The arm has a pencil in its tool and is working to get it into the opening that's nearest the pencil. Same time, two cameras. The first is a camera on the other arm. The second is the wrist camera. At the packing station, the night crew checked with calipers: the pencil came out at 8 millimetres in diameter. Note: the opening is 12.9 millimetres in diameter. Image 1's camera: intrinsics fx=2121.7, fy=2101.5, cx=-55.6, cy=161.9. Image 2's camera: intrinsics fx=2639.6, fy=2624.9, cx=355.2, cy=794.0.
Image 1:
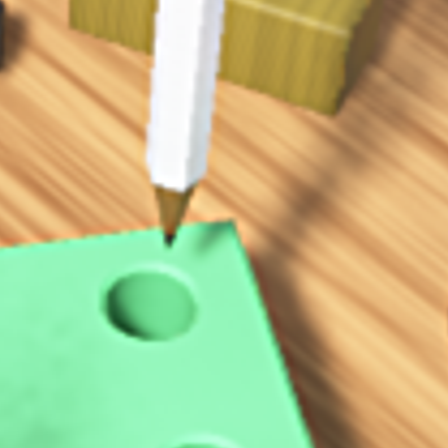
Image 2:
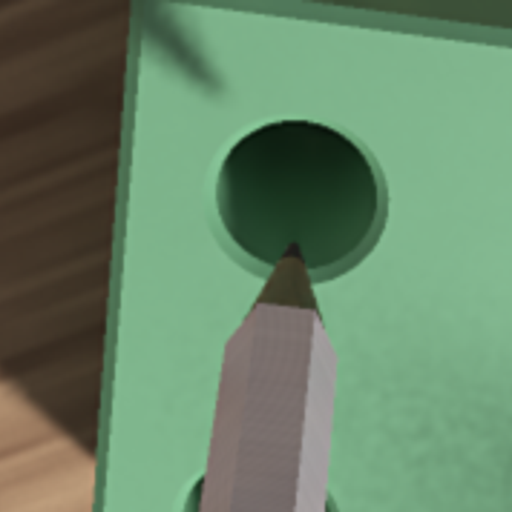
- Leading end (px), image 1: (168, 247)
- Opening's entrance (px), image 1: (150, 300)
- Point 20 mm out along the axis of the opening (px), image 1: (159, 207)
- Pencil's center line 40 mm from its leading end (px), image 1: (187, 38)
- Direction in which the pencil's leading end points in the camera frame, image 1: [0.02, 0.68, 0.73]
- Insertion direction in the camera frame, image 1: [0.01, 0.68, 0.73]
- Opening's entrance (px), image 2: (295, 201)
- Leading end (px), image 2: (293, 246)
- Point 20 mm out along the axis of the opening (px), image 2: (281, 317)
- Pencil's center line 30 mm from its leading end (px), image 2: (269, 448)
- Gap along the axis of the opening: 11.6 mm
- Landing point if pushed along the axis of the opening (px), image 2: (301, 181)
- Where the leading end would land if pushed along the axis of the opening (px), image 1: (162, 300)
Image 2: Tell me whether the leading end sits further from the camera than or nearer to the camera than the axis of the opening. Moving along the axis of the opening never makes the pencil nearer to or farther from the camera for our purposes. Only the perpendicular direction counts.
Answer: Nearer
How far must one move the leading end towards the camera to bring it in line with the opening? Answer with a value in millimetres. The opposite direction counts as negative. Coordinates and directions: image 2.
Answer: -1.7
